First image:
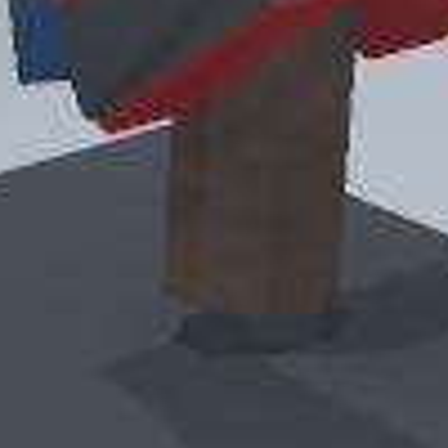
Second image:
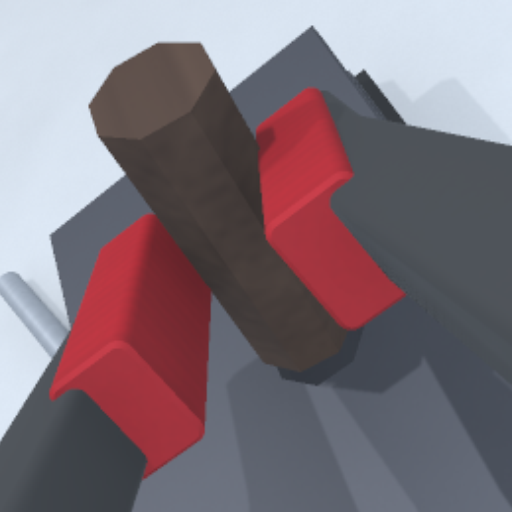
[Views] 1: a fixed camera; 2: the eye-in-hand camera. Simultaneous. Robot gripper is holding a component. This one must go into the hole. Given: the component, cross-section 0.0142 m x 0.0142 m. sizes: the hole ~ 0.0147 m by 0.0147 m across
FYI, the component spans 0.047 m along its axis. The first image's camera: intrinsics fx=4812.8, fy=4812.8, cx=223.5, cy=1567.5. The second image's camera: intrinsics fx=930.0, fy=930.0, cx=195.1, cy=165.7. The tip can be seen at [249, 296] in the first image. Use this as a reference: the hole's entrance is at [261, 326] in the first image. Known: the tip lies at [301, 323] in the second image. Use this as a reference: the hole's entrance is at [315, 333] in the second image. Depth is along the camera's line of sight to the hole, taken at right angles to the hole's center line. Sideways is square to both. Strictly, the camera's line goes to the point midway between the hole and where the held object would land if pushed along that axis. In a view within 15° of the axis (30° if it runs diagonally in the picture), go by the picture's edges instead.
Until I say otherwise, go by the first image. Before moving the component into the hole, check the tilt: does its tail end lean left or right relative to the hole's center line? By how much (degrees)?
10° right
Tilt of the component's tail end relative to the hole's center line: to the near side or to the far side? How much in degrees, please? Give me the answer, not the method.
7° to the far side
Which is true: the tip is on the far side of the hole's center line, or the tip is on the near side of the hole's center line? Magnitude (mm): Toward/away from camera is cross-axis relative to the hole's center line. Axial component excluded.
0.4 mm to the far side
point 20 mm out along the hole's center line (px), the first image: [238, 95]
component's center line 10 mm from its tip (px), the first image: [257, 177]
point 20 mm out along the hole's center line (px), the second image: [237, 269]
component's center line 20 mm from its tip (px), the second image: [247, 239]
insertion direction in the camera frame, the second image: [0.58, 0.52, 0.63]
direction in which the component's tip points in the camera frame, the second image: [0.42, 0.64, 0.64]
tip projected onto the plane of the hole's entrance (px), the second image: [311, 331]
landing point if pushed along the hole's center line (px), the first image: [252, 325]
